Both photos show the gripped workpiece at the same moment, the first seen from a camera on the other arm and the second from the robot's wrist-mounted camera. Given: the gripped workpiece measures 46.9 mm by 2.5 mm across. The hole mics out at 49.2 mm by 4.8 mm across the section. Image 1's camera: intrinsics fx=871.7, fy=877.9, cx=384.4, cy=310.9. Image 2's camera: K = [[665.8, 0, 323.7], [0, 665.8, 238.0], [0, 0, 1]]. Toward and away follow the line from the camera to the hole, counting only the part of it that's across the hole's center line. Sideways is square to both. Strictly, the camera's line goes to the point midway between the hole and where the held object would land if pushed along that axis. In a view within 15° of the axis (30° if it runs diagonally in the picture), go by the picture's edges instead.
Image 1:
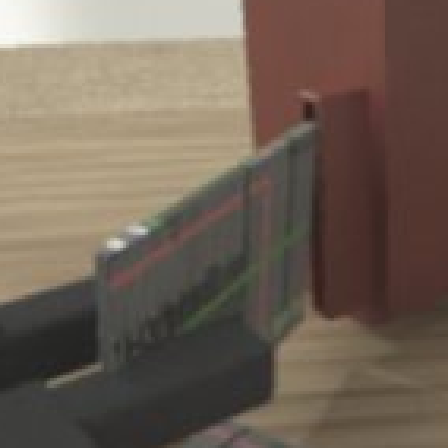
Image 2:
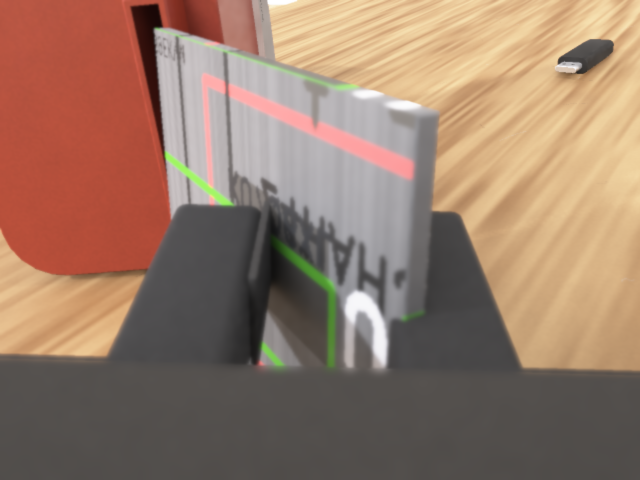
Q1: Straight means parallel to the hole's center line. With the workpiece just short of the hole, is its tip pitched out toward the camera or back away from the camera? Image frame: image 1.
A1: Back away from the camera
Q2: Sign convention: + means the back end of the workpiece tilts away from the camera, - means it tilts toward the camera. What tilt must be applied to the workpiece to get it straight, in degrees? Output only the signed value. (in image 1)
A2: +28
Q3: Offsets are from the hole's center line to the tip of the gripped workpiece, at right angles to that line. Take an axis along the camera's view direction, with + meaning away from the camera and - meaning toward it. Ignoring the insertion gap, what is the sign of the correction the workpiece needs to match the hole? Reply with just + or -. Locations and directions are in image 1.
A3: -
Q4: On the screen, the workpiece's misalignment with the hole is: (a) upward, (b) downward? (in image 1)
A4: (b) downward
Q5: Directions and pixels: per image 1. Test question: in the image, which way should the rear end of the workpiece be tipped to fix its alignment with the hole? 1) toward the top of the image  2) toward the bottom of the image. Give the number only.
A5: 1
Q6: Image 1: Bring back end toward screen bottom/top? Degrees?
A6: Toward screen top, 12°
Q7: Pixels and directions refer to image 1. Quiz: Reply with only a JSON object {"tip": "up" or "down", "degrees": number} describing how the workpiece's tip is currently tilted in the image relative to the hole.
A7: {"tip": "up", "degrees": 12}
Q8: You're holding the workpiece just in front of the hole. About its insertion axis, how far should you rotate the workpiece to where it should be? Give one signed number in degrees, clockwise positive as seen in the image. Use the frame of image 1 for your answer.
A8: -7°
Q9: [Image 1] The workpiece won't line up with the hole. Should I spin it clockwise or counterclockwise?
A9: Spin it 7° counterclockwise.
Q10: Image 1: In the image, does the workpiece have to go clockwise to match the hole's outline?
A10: No.
